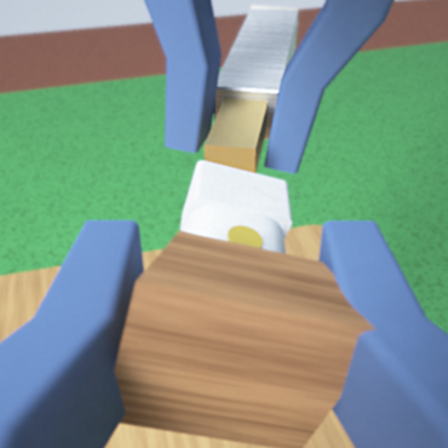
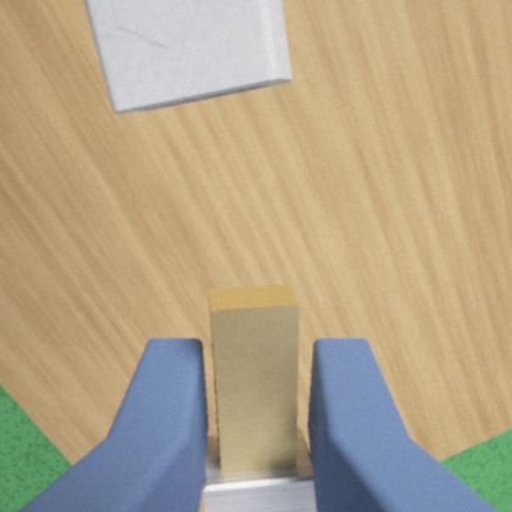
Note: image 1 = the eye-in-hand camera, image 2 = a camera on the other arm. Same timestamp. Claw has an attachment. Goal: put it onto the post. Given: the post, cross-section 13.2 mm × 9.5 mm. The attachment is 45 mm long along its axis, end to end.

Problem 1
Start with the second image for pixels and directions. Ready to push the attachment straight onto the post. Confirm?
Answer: No. Tilt the attachment's rear end 9° right and 2° toward the camera, pivoting on its leading end. Twist it 16° counterclockwise, as seen from its rear end. Move the attachment 4.8 mm right and 7.9 mm away from the camera. Then slide it straight on.

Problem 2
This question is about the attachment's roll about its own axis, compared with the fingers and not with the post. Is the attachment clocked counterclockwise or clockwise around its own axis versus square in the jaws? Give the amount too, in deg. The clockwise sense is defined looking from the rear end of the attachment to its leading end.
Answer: clockwise, 16°
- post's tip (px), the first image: (229, 163)
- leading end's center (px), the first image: (233, 199)
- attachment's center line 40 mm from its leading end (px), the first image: (232, 353)
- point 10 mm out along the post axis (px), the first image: (223, 183)
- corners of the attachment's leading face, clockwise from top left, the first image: (198, 158), (288, 181), (265, 235), (181, 216)
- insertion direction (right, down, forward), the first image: [0.16, -0.59, 0.79]
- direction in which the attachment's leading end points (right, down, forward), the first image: [0.01, -0.64, 0.77]
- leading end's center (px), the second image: (208, 97)
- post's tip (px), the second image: (251, 296)
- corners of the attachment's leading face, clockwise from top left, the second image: (110, 115), (278, 81), (293, 82), (154, 110)
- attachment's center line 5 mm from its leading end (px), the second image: (199, 49)
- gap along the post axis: 28.0 mm
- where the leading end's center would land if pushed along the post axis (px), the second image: (220, 316)
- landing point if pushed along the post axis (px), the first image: (250, 138)

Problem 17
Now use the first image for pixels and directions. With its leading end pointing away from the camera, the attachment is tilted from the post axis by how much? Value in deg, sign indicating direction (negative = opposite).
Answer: -1

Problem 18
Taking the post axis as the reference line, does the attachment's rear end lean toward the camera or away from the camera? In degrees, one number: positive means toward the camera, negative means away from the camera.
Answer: -1
